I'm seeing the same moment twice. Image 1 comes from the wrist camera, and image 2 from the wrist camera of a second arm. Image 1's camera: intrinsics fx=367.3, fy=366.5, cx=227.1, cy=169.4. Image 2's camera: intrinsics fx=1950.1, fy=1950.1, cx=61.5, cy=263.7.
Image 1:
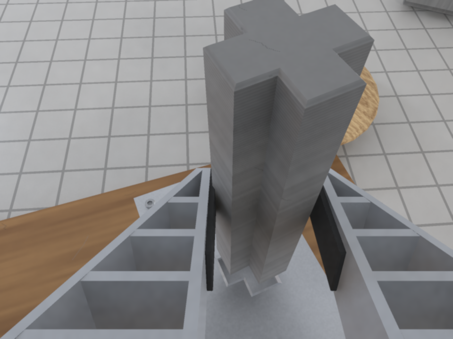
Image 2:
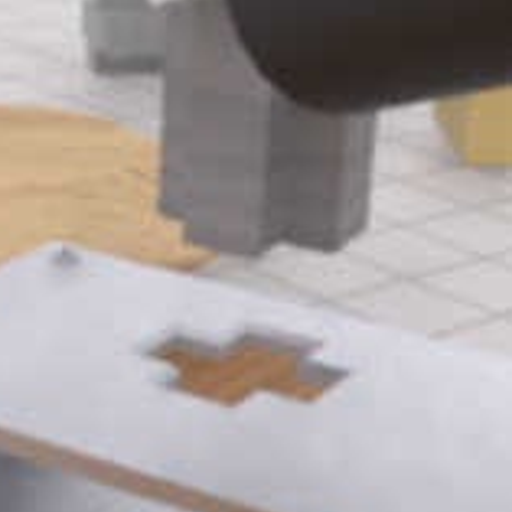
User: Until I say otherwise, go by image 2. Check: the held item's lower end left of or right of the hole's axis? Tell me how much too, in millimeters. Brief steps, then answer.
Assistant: Leading end at (261, 226), hole at (238, 361)
Gap along the axis ≈ 18.6 mm
Pushed straight in, it lands at (249, 370)
Its miss has a component of 11.7 px right
Scale that way ≈ 8.18 px/mm
Offset = 11.7 / 8.18 = 1.4 mm
=> 1.4 mm right
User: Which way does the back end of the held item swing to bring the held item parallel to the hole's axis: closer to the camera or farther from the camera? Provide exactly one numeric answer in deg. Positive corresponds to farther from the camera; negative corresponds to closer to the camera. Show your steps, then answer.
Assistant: If it were straight, the held item would be seen about 71° from end-on
It's seen about 70° from end-on
Its back end leans 71 - 70 = 1° closer to the camera, so its leading end points farther from the camera
=> 1
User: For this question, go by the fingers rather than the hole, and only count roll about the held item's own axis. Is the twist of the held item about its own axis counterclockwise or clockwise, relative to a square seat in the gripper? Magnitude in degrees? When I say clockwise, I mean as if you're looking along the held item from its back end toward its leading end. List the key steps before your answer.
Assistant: Across its leading end, its midline runs from (179, 208) to (346, 244)
Square in the fingers, that would run from (205, 199) to (320, 255)
So it's rolled about 27° counterclockwise
=> 27° counterclockwise
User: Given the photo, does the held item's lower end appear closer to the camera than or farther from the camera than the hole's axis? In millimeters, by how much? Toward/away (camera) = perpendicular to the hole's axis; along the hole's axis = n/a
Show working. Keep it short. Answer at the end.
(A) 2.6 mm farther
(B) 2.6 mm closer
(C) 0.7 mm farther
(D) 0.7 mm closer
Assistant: Image 2: leading end at (261, 226), hole at (238, 361)
Image 1: leading end at (254, 246), hole at (251, 258)
Let g be the gap along the axis, d the offset away from image 2's camera, and s the offset to the right in image 2
s ≈ 1.4 mm
In image 2 it looks 16.2 mm out along the axis: 0.92 g + 0.39 d = 16.2
In image 1 it looks 3.8 mm out along the axis: 0.35 g + 0.84 d - 0.41 s = 3.8
Solving: g = 18.7 mm, d = -2.6 mm
=> B
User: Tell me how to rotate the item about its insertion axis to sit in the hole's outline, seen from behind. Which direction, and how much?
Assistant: Clockwise, 3 degrees
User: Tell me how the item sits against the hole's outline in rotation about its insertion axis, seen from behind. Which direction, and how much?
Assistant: Counterclockwise, 3 degrees
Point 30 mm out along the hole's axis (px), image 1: (259, 224)
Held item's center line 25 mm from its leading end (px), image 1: (260, 213)
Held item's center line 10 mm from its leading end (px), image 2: (266, 146)
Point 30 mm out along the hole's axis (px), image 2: (256, 127)
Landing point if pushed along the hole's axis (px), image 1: (250, 265)
